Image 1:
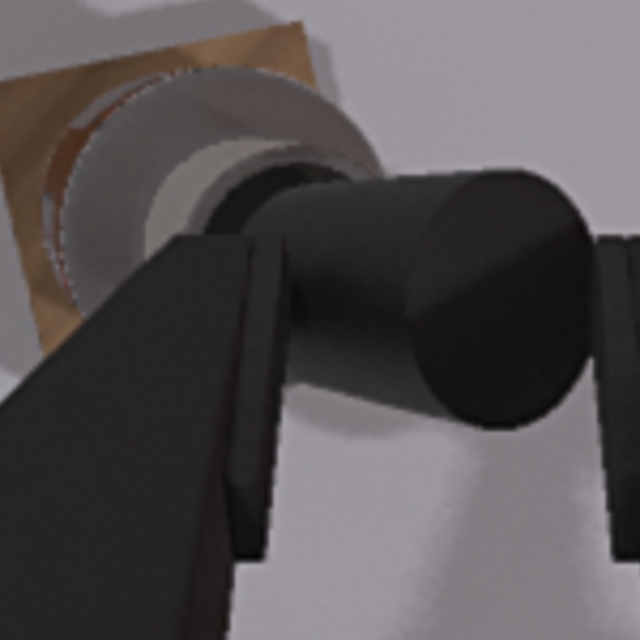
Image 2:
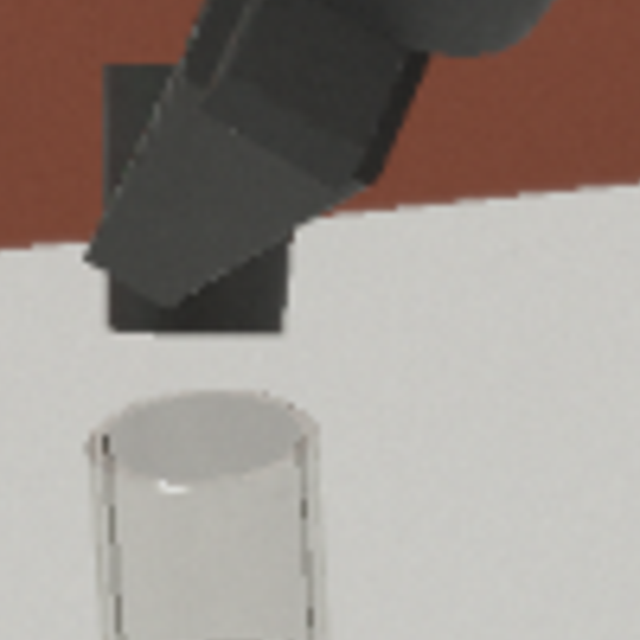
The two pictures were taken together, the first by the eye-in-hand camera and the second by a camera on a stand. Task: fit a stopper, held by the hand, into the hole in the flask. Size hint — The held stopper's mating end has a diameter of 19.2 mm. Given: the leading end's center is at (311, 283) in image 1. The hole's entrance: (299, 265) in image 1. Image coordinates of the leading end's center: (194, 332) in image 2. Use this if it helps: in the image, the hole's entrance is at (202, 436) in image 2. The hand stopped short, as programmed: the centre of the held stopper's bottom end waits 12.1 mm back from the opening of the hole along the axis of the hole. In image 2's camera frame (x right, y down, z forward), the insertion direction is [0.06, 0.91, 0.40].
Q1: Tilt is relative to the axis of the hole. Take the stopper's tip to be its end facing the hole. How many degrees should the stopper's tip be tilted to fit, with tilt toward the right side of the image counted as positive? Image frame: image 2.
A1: 6°
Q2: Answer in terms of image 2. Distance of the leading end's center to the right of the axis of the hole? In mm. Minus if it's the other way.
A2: -0.1
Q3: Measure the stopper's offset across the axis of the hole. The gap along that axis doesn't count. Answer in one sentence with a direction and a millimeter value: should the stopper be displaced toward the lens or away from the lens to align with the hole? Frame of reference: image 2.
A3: It should be displaced 1.5 mm away from the lens.
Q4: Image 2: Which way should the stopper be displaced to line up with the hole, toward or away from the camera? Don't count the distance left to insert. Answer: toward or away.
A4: away
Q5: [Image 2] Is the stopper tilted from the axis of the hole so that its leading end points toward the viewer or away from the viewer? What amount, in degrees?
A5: 22° toward
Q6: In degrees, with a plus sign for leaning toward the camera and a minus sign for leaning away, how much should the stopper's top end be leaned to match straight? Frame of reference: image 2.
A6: +22°
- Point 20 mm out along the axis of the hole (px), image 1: (348, 287)
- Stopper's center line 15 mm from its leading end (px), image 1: (417, 292)
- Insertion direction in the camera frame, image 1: [-0.29, -0.10, 0.95]
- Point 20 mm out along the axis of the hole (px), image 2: (190, 253)
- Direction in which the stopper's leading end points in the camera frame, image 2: [-0.04, 1.00, 0.03]
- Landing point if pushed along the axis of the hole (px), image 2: (202, 443)
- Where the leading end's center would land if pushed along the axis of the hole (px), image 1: (284, 270)
